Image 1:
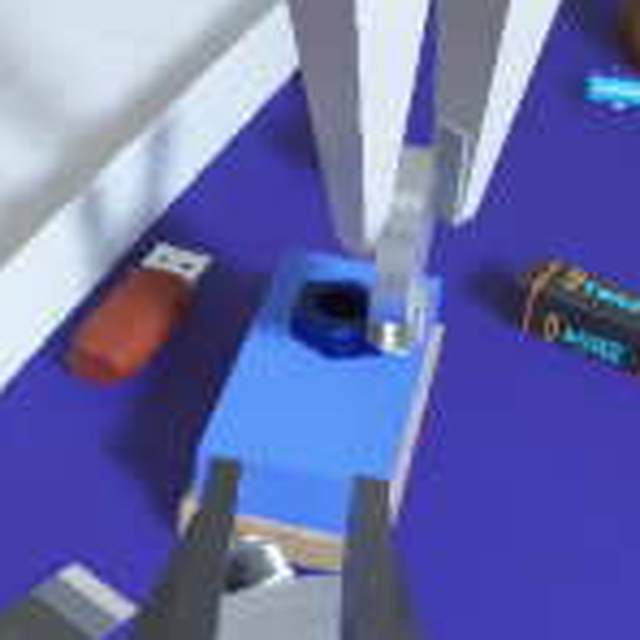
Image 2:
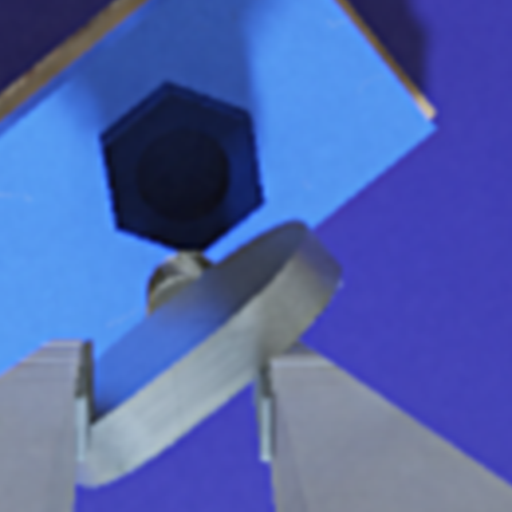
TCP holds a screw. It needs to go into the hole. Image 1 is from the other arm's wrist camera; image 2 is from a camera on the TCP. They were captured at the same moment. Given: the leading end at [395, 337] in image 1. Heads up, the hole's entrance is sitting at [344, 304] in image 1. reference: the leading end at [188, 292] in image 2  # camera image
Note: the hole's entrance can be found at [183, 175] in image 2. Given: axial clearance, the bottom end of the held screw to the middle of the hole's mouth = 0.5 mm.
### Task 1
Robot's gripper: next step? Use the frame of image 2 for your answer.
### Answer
Tilt the screw's tail end 3.9° right, pivoting on its leading end. Shift the screw 0.5 mm left and 13.4 mm up in the image. Then push it straight in.
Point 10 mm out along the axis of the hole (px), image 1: [350, 257]
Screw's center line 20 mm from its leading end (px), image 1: [405, 244]
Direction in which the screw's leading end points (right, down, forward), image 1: [0.00, 0.74, 0.68]
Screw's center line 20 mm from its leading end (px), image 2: [190, 345]
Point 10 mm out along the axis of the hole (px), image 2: [190, 193]
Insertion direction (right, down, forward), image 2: [-0.07, -0.17, 0.98]
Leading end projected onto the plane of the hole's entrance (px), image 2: [188, 291]
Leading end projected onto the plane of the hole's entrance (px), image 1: [394, 339]
